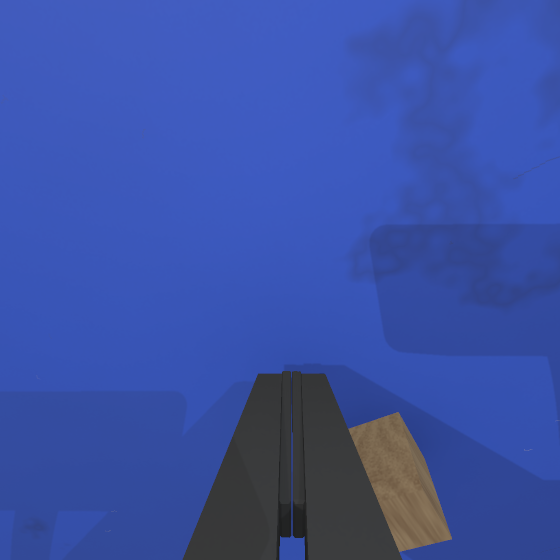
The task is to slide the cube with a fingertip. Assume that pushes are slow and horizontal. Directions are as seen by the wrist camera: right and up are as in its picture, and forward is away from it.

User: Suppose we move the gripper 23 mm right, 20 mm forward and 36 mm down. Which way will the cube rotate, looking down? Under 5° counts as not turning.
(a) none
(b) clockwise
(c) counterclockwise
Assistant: c

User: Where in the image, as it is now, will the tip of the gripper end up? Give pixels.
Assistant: (364, 486)

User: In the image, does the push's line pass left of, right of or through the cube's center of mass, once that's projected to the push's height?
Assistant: Left of it
